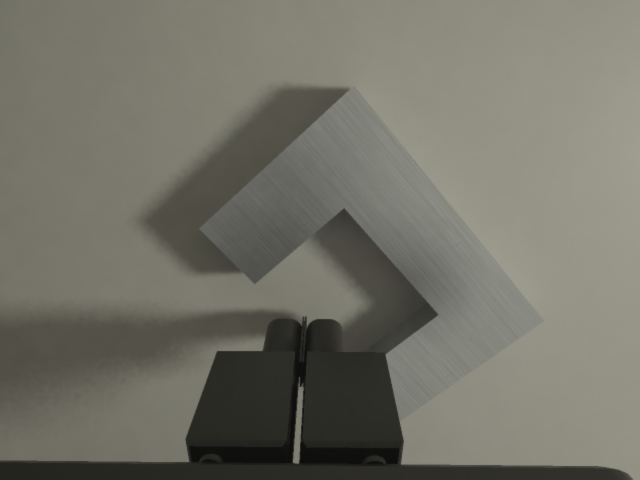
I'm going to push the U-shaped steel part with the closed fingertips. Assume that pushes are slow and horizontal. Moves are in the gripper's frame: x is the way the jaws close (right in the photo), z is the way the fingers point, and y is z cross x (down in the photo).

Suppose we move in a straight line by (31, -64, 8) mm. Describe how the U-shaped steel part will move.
It slides, and turns clockwise by about 15° (seen from above).

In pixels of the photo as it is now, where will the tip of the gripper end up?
(403, 143)

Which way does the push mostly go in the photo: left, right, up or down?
up

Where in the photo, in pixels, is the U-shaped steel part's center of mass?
(387, 260)

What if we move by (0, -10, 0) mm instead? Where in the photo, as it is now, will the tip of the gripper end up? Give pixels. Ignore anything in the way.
(304, 304)

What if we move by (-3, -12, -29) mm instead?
(291, 354)

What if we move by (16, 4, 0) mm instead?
(348, 337)
